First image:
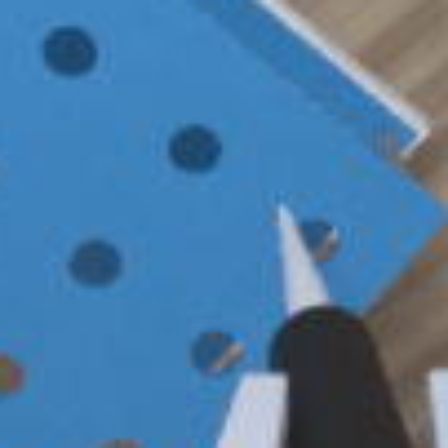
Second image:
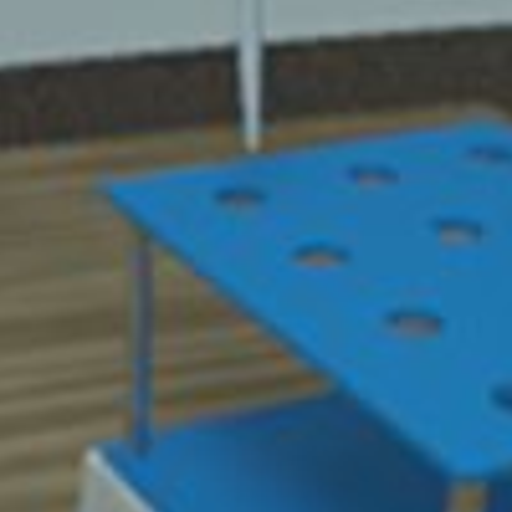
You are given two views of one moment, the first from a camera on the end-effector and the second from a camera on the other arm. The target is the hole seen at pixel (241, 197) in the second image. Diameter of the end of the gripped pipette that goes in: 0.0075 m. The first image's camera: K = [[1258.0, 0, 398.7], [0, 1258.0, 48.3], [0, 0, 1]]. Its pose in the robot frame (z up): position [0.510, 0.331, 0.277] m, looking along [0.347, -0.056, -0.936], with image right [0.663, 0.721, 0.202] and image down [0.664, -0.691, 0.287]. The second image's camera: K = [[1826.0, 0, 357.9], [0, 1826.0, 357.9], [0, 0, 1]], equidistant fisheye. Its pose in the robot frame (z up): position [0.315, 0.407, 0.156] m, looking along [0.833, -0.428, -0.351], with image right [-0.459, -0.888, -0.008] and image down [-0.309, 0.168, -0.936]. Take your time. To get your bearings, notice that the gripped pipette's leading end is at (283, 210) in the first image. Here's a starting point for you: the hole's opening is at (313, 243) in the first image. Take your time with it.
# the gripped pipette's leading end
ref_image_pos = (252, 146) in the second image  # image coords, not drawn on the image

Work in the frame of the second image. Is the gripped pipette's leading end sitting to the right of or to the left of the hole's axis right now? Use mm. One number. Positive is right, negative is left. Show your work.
Tip at (252, 146), hole at (241, 197)
Gap along the axis ≈ 14.6 mm
Pushed straight in, it lands at (248, 225)
Its miss has a component of 8.5 px right
Scale that way ≈ 5.72 px/mm
Offset = 8.5 / 5.72 = 1.5 mm
Final answer: 1.5
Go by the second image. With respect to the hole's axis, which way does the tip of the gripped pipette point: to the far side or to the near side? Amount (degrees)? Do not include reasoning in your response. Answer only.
near side, 2°
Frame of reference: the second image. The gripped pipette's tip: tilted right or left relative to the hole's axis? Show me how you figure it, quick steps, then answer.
Tip at (252, 146)
20 mm back along its center line: (249, 32)
If it were straight, that would be at (257, 33)
The difference has a component of 8.4 px left
At about 6.08 px/mm, that's 8.4 / 6.08 = 1.4 mm
Its tail end leans asin(1.4 / 20) = 4° that way, so its tip points right
Final answer: right
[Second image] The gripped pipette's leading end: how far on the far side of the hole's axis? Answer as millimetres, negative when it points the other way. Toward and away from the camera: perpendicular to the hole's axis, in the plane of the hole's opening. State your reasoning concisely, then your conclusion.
The second image: tip at (252, 146), hole at (241, 197)
The first image: tip at (283, 210), hole at (313, 243)
Let g be the gap along the axis, d the offset away from the second image's camera, and s the offset to the right in the second image
s ≈ 1.5 mm
In the second image it looks 8.7 mm out along the axis: 0.93 g + 0.38 d = 8.7
In the first image it looks -6.1 mm out along the axis: 0.35 g + 0.91 d + 0.22 s = -6.1
Solving: g = 14.5 mm, d = -12.7 mm
Final answer: -12.7
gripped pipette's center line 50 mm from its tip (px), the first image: (316, 336)
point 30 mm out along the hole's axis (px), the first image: (320, 310)
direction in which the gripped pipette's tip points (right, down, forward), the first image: [-0.18, -0.21, 0.96]
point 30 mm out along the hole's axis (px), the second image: (248, 36)
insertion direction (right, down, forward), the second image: [-0.07, 0.89, 0.46]
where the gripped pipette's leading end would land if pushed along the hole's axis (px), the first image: (282, 183)
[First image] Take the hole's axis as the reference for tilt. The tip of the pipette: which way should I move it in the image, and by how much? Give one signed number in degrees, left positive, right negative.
-4°
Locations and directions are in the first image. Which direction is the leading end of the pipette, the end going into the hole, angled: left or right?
left
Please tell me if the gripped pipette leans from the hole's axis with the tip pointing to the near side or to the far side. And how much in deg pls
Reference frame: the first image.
0°
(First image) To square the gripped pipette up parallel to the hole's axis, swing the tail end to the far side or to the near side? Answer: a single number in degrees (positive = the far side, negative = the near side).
0
